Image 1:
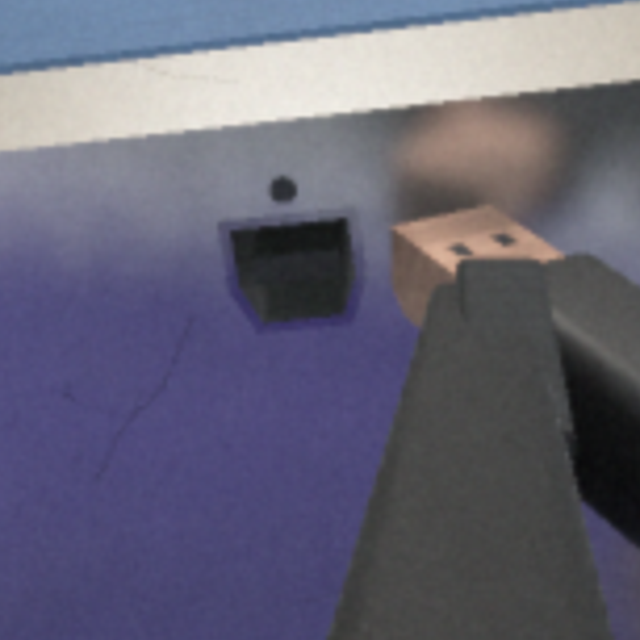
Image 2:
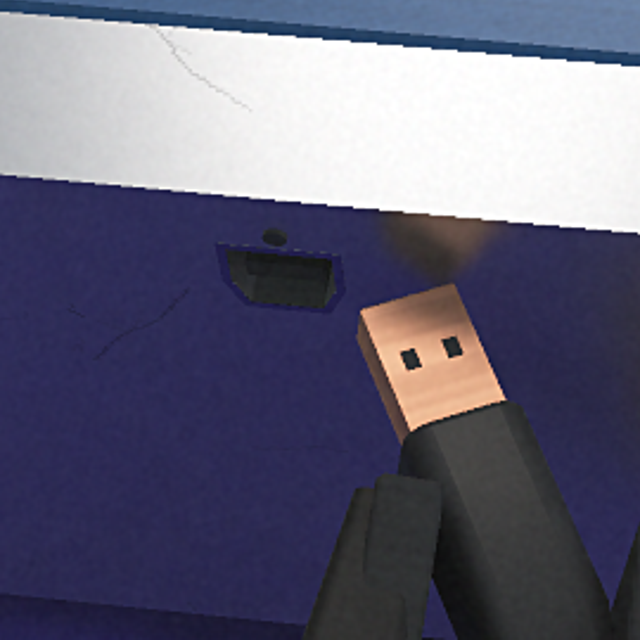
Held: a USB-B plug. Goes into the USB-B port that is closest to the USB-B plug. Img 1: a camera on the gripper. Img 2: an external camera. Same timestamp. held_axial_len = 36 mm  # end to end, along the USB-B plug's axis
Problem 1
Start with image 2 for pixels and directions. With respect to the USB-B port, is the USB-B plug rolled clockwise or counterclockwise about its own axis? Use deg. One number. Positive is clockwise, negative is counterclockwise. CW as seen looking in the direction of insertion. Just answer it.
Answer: +8
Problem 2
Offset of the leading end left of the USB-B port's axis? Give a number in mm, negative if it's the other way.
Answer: -10.1
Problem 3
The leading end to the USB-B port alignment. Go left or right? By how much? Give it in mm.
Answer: 10.1 mm left
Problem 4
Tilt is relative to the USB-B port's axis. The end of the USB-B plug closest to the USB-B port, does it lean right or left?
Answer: It leans left.
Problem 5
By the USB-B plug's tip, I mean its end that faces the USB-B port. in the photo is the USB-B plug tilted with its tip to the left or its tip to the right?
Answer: left
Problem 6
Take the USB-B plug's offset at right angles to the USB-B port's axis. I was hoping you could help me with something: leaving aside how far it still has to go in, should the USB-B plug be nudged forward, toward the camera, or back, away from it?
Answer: back
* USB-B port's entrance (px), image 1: [296, 272]
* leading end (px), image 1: [437, 261]
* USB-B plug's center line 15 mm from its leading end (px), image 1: [557, 350]
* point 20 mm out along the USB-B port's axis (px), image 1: [284, 417]
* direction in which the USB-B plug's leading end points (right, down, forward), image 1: [-0.46, -0.35, 0.82]
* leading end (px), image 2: [402, 318]
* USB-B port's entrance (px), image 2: [283, 279]
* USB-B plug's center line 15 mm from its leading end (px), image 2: [470, 475]
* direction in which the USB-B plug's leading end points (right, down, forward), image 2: [-0.38, -0.76, 0.52]
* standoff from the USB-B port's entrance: 3.4 mm
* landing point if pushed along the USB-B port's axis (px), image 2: [409, 282]
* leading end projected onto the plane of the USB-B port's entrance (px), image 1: [436, 239]
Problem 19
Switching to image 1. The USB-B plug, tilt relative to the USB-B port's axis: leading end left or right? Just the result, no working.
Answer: left
